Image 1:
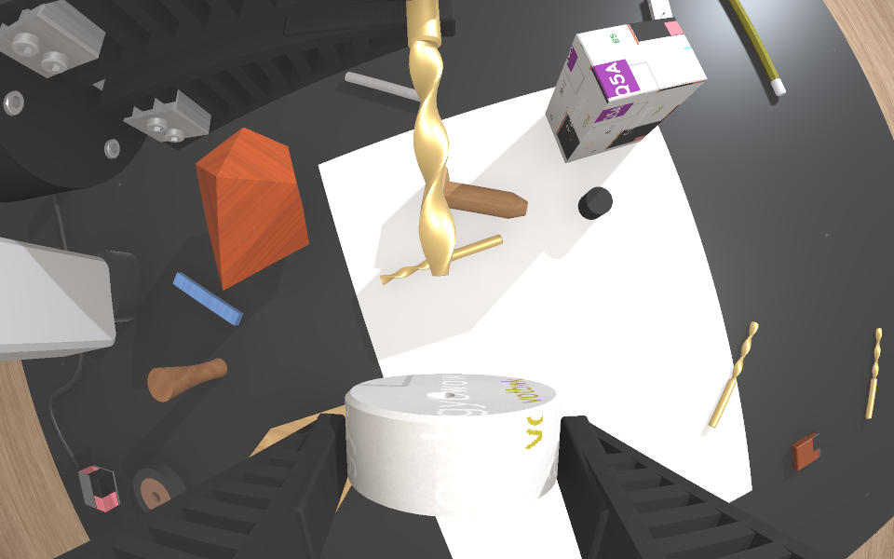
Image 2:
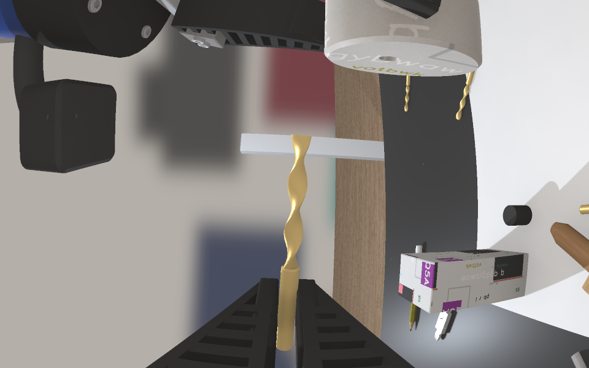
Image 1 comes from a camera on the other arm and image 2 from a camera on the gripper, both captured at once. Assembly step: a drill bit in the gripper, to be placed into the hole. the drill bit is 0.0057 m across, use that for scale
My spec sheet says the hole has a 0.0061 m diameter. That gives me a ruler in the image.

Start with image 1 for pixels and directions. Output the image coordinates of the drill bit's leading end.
[440, 275]
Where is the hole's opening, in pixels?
[440, 395]
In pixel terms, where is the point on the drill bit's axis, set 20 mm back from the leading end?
[431, 150]
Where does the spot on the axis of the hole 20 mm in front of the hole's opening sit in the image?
[441, 301]
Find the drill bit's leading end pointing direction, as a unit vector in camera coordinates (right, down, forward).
[0.07, 1.00, 0.00]
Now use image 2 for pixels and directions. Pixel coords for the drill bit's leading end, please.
[301, 135]
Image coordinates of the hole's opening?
[389, 58]
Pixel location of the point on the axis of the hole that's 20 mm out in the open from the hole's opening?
[386, 126]
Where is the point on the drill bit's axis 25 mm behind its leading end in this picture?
[294, 221]
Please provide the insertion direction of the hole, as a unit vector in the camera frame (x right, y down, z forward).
[0.03, -0.98, -0.22]
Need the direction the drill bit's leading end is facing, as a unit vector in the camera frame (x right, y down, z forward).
[0.08, -0.99, -0.14]
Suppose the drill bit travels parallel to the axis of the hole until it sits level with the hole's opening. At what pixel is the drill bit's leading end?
[304, 51]
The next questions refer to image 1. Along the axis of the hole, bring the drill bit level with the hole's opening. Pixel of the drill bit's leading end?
[439, 427]
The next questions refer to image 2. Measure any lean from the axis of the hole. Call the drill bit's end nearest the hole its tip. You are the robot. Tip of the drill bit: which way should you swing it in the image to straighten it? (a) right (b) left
b
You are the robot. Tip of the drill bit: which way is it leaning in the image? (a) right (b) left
a
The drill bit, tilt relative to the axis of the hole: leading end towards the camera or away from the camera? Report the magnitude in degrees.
5° away
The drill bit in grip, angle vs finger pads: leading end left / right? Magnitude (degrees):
3° right
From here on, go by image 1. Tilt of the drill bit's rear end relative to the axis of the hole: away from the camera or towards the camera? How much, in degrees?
3° towards
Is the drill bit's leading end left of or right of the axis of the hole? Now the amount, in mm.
0.2 mm left
